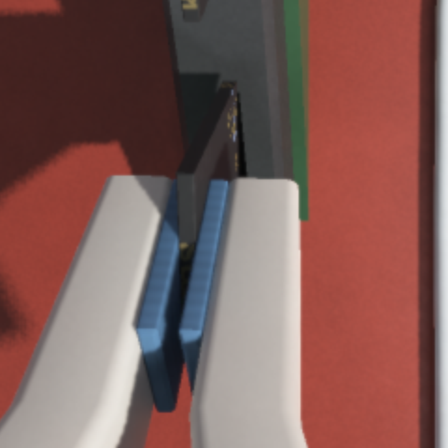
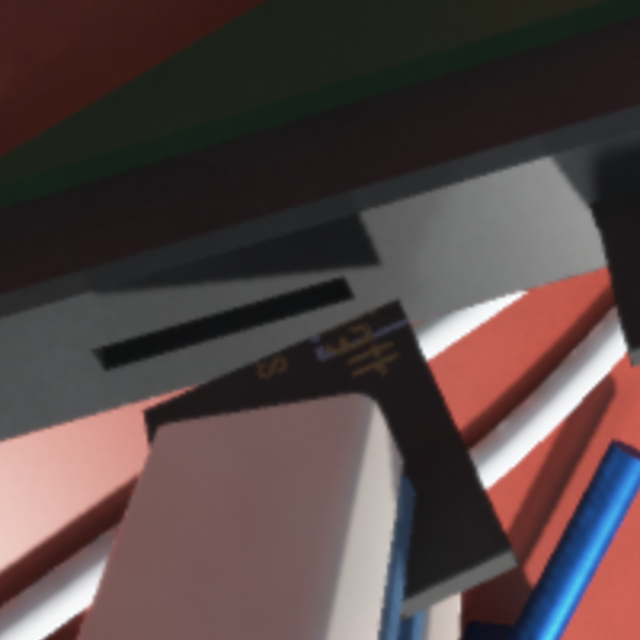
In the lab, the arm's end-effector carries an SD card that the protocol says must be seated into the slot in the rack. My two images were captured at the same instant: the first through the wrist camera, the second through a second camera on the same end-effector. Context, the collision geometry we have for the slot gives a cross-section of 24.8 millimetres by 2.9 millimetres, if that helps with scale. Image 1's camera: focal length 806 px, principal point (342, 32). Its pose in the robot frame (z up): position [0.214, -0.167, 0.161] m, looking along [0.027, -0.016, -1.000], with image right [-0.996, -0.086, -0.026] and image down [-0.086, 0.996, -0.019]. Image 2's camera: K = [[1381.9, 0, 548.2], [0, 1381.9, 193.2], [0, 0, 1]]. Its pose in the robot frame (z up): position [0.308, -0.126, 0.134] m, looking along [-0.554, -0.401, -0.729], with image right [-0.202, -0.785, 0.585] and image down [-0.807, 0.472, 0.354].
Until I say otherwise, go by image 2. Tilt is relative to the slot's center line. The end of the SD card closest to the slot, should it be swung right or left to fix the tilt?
It should be swung right.
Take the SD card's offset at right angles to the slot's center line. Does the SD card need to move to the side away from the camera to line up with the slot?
Yes
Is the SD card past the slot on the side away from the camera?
No
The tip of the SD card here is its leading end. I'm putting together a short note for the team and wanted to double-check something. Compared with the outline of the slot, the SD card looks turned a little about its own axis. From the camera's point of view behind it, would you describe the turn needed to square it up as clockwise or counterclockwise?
Counterclockwise
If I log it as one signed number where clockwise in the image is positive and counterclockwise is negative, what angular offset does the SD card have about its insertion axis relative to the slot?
1.7°
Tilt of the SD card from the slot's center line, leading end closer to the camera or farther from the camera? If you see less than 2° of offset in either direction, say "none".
Farther
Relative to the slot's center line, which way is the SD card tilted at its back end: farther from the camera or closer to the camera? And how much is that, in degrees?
Closer, 6.7°
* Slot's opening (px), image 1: (236, 154)
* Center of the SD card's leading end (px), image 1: (231, 154)
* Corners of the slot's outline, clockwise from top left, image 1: (221, 92), (239, 92), (250, 211), (234, 211)
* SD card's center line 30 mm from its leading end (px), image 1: (191, 258)
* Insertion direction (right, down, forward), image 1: [0.02, -0.50, 0.87]
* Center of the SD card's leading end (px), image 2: (276, 360)
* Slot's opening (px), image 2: (223, 324)
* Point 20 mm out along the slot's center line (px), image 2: (202, 487)
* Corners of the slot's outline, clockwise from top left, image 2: (90, 349), (344, 275), (355, 298), (105, 371)
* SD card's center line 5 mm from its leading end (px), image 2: (286, 395)
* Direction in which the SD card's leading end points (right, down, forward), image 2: [-0.34, -0.49, 0.80]
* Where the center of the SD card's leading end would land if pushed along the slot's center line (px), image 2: (279, 311)
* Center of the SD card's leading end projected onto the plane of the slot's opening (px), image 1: (236, 128)
